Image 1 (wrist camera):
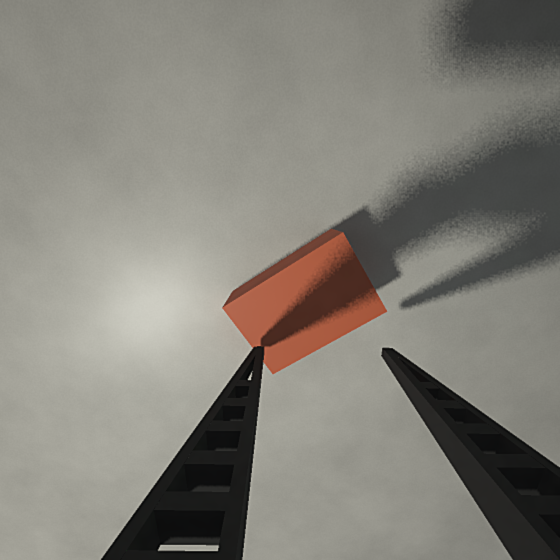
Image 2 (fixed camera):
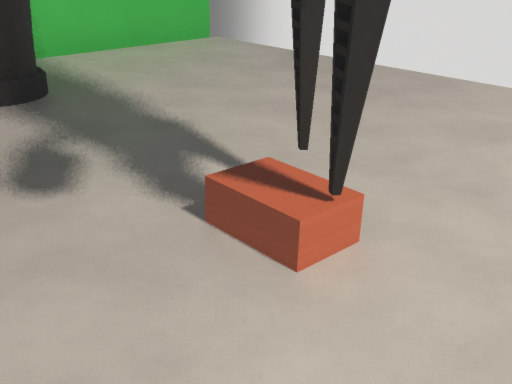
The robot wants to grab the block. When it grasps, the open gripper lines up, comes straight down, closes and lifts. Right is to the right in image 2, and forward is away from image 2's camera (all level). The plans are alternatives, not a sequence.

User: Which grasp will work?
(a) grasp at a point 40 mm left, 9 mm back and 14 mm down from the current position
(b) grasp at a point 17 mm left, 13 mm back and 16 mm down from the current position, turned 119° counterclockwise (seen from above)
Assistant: (b)

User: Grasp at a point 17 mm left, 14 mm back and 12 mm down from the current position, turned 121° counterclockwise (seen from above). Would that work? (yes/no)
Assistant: yes

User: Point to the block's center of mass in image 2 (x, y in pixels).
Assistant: [281, 208]

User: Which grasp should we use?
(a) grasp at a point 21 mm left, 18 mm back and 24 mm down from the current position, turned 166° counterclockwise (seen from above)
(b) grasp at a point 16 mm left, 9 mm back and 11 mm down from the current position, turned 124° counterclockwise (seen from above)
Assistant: (b)

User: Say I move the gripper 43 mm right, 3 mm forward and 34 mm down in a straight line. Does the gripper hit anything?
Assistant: Yes

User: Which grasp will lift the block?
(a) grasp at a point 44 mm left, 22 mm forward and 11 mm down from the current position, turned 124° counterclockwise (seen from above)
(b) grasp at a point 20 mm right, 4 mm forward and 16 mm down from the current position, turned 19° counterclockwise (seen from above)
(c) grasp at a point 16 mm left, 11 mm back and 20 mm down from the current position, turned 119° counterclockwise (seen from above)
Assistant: (c)

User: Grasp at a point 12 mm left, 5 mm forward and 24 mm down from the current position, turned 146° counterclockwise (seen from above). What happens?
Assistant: A finger hits the block on the way in.

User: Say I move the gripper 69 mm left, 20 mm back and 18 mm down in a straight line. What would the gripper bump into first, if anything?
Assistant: The block

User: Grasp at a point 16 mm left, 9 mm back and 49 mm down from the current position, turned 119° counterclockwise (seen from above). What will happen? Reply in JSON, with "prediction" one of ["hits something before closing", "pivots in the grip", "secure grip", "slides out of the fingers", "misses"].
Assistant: {"prediction": "hits something before closing"}

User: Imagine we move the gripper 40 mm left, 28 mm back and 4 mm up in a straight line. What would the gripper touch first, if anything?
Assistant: Nothing
